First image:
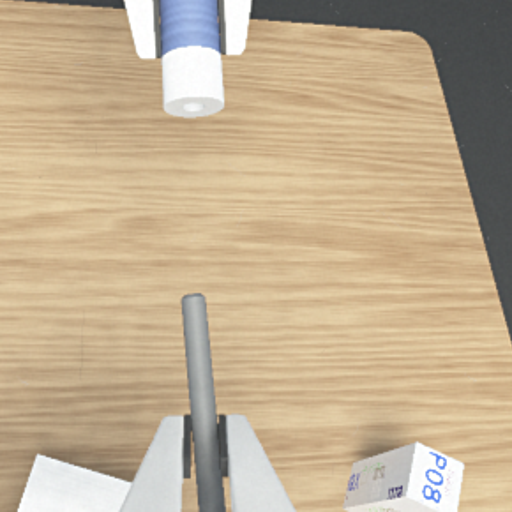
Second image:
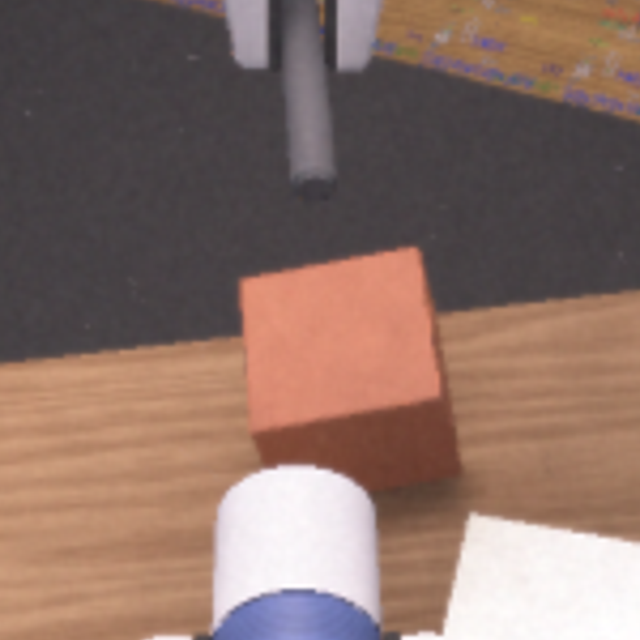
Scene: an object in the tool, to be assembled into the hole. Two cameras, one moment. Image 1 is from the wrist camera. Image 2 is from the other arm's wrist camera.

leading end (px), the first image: (192, 294)
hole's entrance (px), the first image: (193, 106)
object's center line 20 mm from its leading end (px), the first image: (200, 377)
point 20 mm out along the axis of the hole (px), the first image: (197, 174)
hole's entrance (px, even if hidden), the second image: (296, 521)
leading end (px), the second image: (314, 190)
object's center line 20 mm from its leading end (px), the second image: (306, 97)
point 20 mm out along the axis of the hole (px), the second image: (295, 380)
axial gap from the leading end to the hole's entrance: 52 mm
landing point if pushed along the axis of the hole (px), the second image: (322, 511)
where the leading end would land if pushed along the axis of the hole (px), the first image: (183, 105)

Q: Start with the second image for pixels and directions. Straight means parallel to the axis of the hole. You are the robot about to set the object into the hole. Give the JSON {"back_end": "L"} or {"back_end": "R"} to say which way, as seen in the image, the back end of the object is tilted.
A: {"back_end": "L"}

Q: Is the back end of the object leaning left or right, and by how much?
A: Left, 2°

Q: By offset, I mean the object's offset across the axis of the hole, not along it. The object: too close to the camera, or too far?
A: Too close

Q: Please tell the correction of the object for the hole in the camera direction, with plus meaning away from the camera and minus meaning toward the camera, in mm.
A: +1 mm
